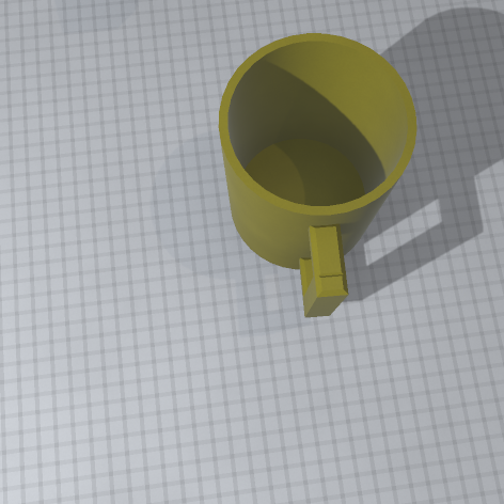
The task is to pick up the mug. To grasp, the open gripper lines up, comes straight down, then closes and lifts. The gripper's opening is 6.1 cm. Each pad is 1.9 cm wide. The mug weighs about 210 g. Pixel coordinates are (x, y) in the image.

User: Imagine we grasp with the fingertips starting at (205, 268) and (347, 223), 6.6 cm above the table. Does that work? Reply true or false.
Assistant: false
